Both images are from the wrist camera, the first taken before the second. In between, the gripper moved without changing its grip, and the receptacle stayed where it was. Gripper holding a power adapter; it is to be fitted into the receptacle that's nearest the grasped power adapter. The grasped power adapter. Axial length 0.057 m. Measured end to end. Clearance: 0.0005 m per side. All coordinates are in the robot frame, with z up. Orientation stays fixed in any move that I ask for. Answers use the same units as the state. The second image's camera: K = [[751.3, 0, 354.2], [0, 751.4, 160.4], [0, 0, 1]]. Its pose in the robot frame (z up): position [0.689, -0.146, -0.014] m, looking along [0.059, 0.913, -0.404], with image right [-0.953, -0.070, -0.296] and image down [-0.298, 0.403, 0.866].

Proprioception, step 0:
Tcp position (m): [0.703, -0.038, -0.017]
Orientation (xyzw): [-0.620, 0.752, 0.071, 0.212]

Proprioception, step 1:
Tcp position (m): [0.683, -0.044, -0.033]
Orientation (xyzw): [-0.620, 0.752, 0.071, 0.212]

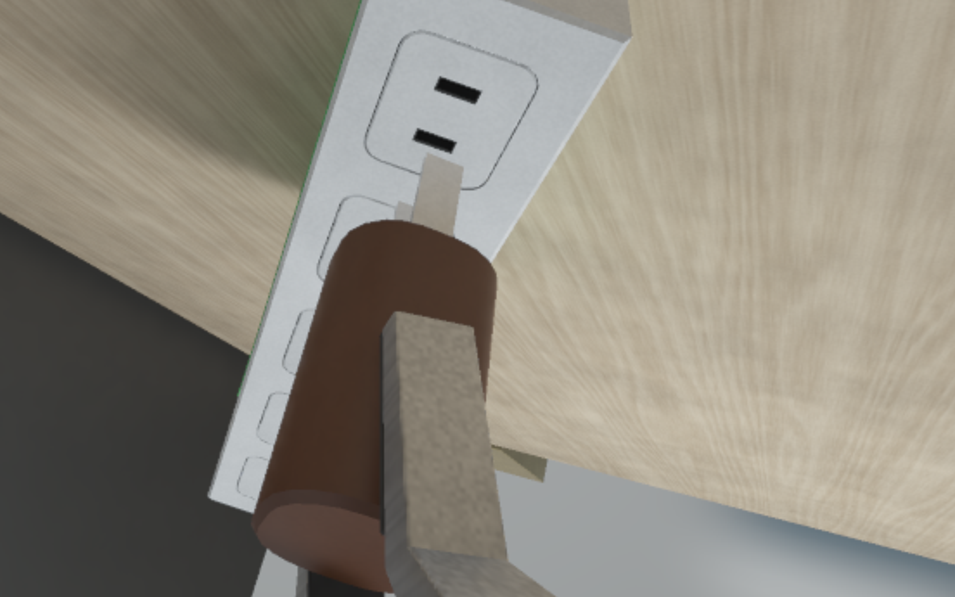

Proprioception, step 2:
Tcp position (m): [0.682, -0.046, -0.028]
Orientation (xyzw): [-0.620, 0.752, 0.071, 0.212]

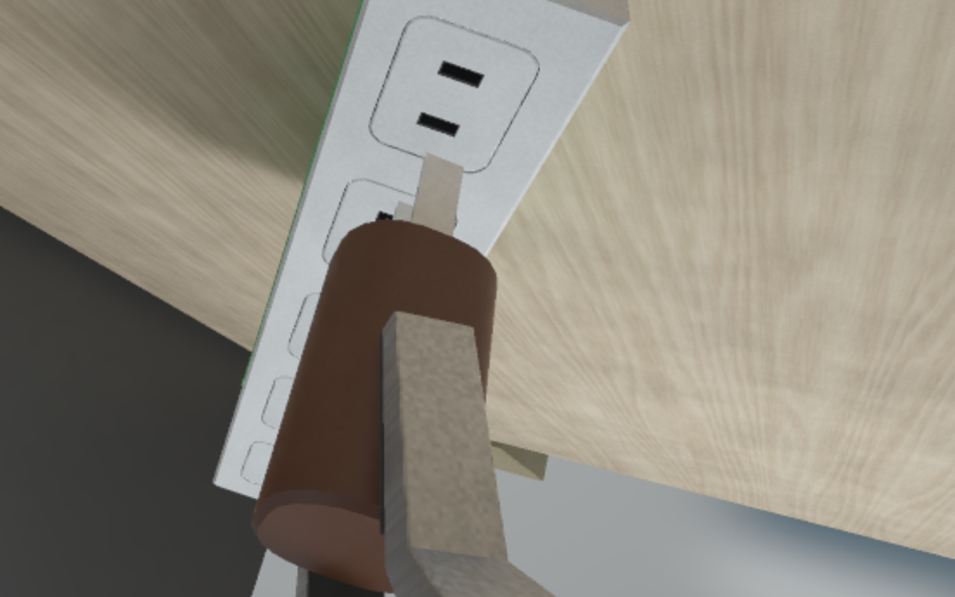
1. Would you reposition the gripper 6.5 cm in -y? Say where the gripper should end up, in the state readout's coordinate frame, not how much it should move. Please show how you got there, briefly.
Now at [0.682, -0.046, -0.028]
Move by [0.000, -0.065, 0.000]
x: 0.682 + 0.000 = 0.682
y: -0.046 - 0.065 = -0.111
z: -0.028 + 0.000 = -0.028
So: [0.682, -0.111, -0.028]
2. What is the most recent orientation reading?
[-0.620, 0.752, 0.071, 0.212]
